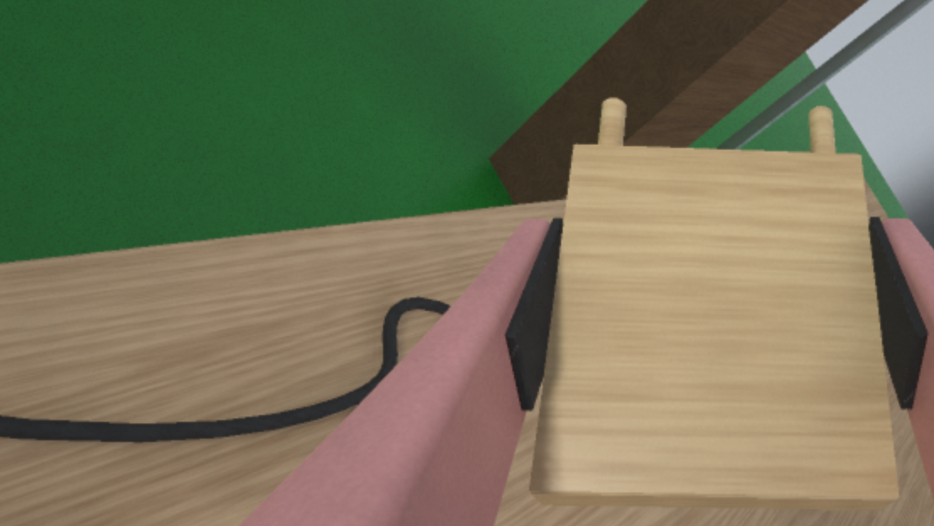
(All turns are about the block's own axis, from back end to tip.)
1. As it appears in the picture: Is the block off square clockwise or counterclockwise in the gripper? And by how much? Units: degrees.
2.8° clockwise
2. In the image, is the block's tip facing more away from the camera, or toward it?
Away
